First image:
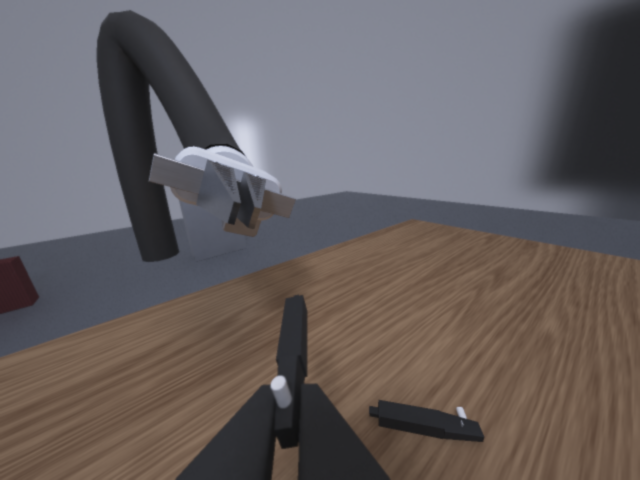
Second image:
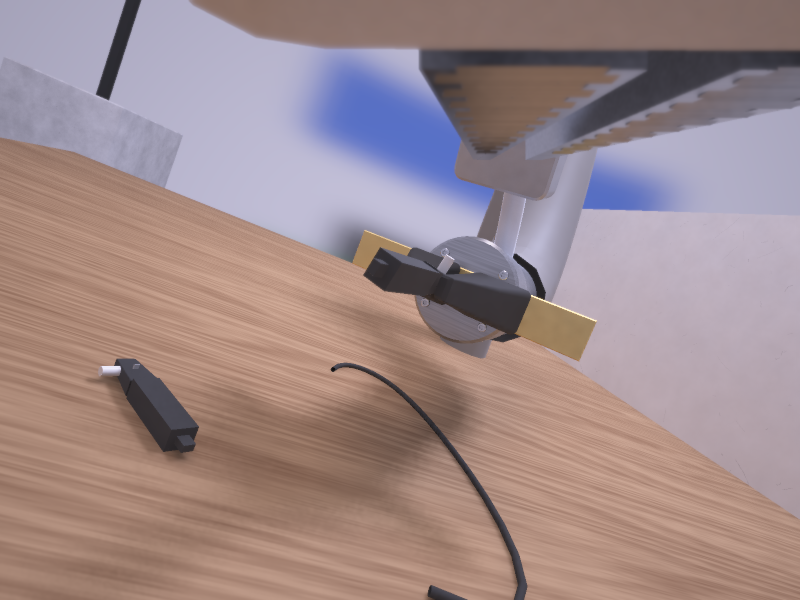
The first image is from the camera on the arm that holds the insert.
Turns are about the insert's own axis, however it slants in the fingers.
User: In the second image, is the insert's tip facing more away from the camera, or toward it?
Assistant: Toward

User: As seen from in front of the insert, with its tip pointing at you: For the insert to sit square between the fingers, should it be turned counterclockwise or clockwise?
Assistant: Counterclockwise

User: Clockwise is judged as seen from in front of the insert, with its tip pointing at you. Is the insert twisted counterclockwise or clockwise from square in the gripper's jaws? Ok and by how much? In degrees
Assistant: Clockwise, 12°

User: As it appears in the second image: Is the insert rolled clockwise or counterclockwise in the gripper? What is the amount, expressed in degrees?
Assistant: Clockwise, 12°
